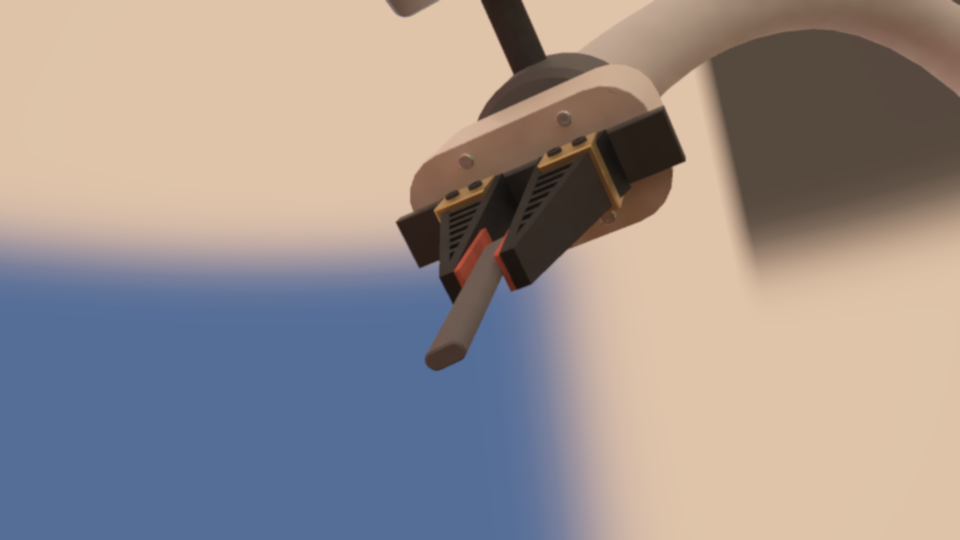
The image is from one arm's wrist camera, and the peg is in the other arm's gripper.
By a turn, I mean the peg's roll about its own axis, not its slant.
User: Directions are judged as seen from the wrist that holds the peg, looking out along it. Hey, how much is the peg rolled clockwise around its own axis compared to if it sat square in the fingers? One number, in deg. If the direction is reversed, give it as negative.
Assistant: 5
